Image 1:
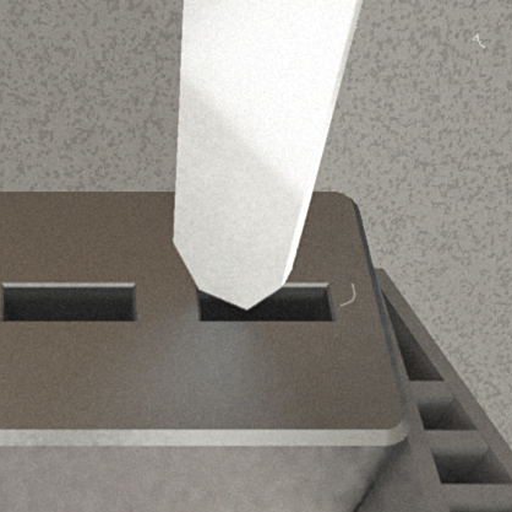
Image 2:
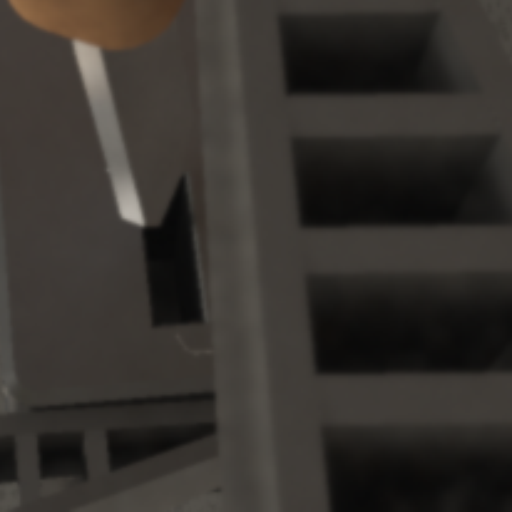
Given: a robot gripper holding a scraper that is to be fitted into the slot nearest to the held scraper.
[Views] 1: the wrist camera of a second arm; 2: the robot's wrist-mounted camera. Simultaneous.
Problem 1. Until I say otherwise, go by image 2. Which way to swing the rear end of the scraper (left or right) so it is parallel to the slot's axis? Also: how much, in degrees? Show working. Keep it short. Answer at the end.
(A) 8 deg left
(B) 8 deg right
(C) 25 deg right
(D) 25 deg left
Tip at [165, 197]
30 mm back along its center line: [135, 64]
If it were straight, that would be at [180, 83]
The difference has a component of 47.1 px left
At about 11.49 px/mm, that's 47.1 / 11.49 = 4.1 mm
Its rear end leans asin(4.1 / 30) = 8° that way, so its tip points right
Final answer: B

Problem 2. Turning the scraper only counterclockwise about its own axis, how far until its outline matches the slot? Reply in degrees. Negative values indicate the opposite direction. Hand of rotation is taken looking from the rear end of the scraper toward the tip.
29

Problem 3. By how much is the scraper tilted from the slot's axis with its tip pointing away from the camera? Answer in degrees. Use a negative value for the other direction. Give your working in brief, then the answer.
Tip at [165, 197]
30 mm back along its center line: [135, 64]
If it were straight, that would be at [180, 83]
The difference has a component of 13.2 px away from the camera
At about 10.7 px/mm, that's 13.2 / 10.7 = 1.2 mm
Its rear end leans asin(1.2 / 30) = 2° that way, so its tip points toward the camera
Final answer: -2

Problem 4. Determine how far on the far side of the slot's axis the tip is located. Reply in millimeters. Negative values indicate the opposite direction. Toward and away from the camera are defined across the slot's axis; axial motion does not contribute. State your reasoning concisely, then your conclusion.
Image 2: tip at [165, 197], slot at [171, 247]
Image 1: tip at [225, 295], slot at [264, 302]
Let g be the gap along the axis, d the offset away from image 2's camera, and s the offset to the right in image 2
s ≈ -1.3 mm
In image 2 it looks 4.7 mm out along the axis: 0.3 g + 0.95 d + 0.01 s = 4.7
In image 1 it looks -0.4 mm out along the axis: 0.63 g - 0.06 d + 0.77 s = -0.4
Solving: g = 1.4 mm, d = 4.5 mm
Final answer: 4.5
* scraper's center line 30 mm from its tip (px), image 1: [254, 105]
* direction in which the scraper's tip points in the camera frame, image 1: [0.07, 0.44, 0.89]
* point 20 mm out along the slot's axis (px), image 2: [181, 180]
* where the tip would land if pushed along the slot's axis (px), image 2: [164, 202]
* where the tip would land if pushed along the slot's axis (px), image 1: [223, 302]

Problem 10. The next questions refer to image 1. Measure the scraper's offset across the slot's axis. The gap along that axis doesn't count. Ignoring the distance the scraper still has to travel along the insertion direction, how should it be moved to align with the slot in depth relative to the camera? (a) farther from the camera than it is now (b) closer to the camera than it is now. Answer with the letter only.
a

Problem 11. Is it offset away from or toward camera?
Toward
